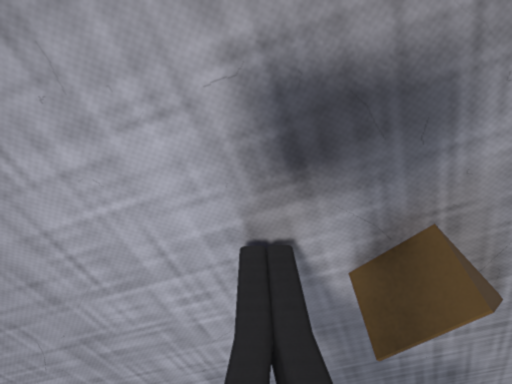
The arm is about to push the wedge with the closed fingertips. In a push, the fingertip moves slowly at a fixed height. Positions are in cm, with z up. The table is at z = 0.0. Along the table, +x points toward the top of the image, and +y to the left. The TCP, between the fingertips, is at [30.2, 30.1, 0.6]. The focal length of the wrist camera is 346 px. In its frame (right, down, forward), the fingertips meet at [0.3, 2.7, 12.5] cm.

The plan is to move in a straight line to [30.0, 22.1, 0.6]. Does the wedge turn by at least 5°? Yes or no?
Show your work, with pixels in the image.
The push goes from [264, 265] to [478, 258].
In the image, it goes mostly right.
The center of mass is at [430, 300]. Projected to the push's height, it's at [423, 287].
The push's line passes above the center of mass.
Pushing right, above the center of mass, turns it clockwise.
Answer: Yes

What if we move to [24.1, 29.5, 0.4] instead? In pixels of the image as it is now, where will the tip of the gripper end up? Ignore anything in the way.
[275, 343]
